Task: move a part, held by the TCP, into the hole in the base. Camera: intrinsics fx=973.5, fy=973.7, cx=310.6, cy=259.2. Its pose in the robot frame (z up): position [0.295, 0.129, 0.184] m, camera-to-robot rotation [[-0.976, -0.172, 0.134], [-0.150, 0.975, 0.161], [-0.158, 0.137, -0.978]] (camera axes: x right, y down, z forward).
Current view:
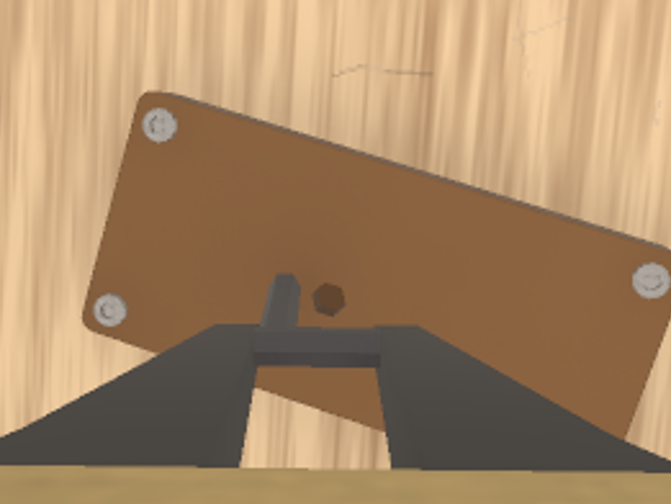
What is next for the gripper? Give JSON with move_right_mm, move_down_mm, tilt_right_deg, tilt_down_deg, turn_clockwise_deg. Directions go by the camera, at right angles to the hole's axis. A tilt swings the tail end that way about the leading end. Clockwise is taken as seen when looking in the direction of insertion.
{"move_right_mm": 7.6, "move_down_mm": 2.5, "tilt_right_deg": -9, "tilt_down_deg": -2, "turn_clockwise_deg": 16}
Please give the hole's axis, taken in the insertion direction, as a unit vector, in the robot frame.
[0.00, 0.00, -1.00]
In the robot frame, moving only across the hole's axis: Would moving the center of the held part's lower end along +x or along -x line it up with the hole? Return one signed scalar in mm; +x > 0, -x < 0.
-7.9
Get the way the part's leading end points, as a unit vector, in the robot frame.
[0.15, -0.01, -0.99]
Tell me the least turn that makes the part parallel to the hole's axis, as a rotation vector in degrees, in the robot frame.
[1, 9, 0]
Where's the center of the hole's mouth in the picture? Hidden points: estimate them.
[328, 299]
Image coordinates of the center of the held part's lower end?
[285, 286]
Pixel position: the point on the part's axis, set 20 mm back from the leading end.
[280, 311]
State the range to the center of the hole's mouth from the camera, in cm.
17.6 cm
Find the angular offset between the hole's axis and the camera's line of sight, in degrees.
13
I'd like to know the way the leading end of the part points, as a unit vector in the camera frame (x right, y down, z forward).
[0.01, -0.17, 0.98]
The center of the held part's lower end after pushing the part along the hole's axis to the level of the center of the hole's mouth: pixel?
[287, 284]
